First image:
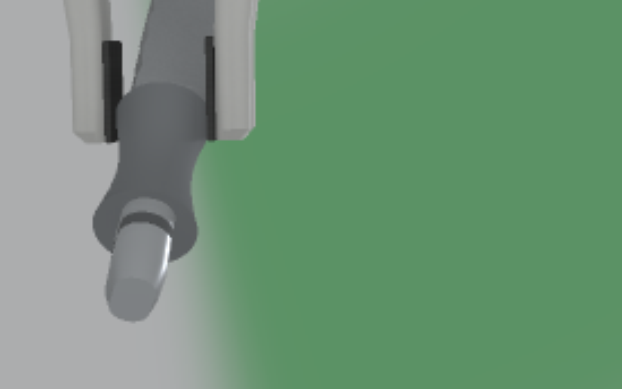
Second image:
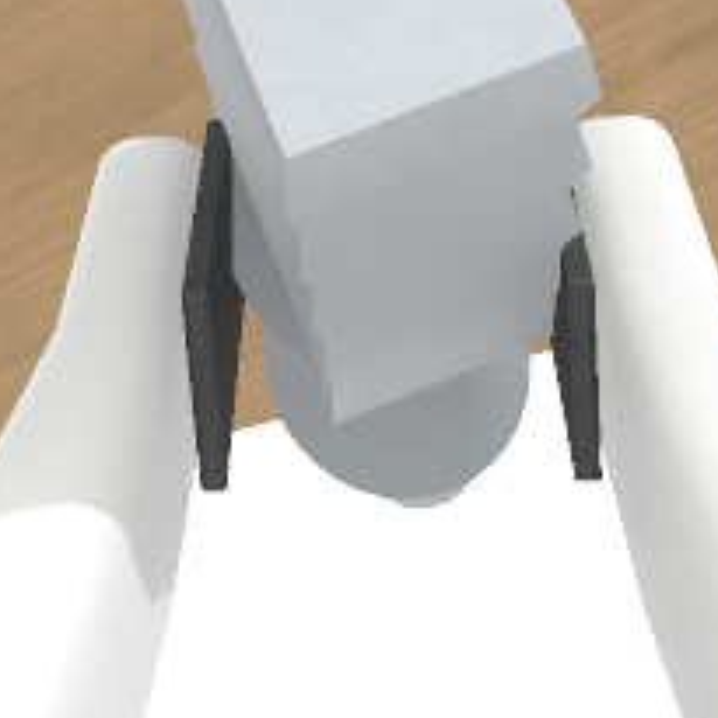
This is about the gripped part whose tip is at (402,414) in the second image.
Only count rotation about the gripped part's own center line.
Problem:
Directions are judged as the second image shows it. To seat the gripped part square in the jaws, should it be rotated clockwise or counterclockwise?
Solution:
clockwise
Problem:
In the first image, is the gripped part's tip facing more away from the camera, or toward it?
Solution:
toward
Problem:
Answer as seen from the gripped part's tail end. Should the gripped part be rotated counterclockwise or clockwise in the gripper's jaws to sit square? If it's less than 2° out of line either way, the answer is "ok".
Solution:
clockwise
